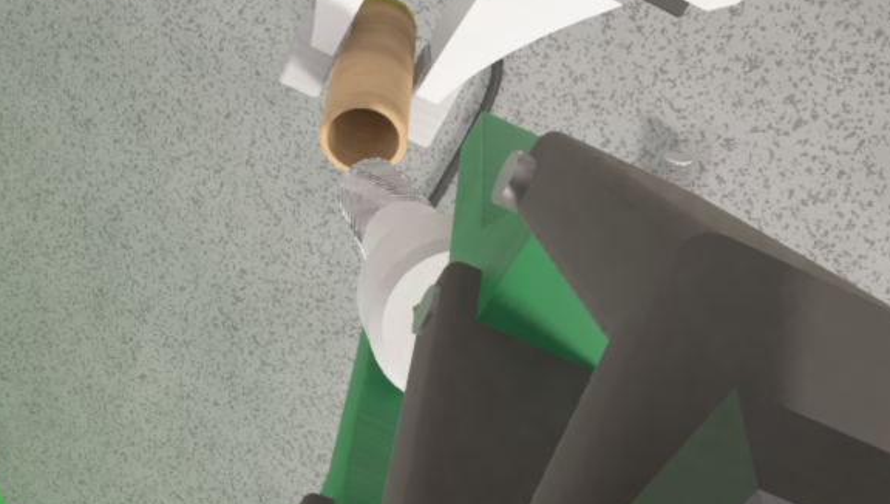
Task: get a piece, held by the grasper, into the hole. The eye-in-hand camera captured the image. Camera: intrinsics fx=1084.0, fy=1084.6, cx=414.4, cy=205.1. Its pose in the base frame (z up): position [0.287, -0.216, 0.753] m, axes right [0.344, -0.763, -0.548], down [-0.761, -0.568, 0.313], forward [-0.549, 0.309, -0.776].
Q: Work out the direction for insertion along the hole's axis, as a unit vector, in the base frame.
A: [0.00, 0.55, -0.84]
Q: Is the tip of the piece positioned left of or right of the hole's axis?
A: Right
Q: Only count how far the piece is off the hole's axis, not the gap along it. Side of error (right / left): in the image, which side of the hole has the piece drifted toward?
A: Right
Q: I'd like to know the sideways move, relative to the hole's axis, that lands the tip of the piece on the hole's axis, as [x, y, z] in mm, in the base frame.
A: [0.5, 2.6, 1.7]
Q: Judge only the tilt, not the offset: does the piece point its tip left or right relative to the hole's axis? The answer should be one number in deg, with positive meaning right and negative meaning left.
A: -9
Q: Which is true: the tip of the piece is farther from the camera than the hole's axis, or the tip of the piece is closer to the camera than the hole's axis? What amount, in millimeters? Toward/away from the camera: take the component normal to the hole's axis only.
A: Farther, 1.1 mm
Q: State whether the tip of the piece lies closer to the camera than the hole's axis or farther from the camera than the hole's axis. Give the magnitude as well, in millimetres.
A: Farther, 1.1 mm
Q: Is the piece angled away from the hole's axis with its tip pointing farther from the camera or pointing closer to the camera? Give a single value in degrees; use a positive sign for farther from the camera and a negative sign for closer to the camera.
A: 24
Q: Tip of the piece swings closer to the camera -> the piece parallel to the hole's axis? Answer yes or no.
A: Yes
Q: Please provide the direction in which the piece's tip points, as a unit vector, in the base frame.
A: [-0.42, 0.55, -0.72]
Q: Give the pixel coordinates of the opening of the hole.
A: (363, 139)
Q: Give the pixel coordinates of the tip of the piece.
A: (373, 192)
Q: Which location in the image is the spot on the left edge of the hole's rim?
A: (326, 134)
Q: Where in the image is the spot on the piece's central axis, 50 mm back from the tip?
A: (429, 278)
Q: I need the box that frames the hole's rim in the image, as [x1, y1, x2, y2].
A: [326, 108, 399, 170]
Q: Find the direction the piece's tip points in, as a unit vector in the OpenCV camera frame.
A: [-0.17, -0.22, 0.96]
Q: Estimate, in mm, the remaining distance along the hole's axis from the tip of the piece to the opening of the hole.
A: 13.9 mm
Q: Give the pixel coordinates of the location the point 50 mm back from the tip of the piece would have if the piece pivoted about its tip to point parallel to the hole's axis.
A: (345, 417)
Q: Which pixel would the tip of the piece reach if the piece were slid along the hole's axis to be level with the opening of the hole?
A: (379, 147)
